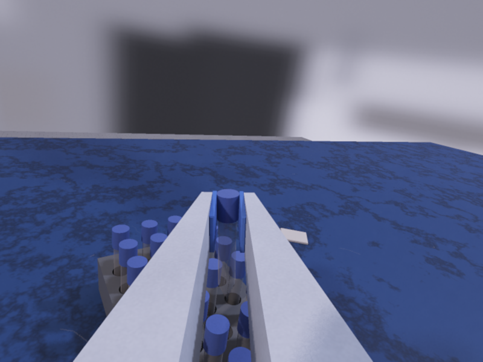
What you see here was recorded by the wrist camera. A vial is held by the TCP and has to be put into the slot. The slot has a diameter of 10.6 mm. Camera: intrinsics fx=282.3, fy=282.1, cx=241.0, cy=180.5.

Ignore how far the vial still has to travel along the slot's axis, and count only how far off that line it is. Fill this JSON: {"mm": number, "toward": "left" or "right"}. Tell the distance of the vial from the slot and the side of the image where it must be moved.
{"mm": 1, "toward": "right"}
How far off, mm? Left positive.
1 mm
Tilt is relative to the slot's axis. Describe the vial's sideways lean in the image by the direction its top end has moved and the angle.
Left, 6.1°
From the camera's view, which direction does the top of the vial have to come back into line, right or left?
Right
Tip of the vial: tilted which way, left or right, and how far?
6.1° to the right
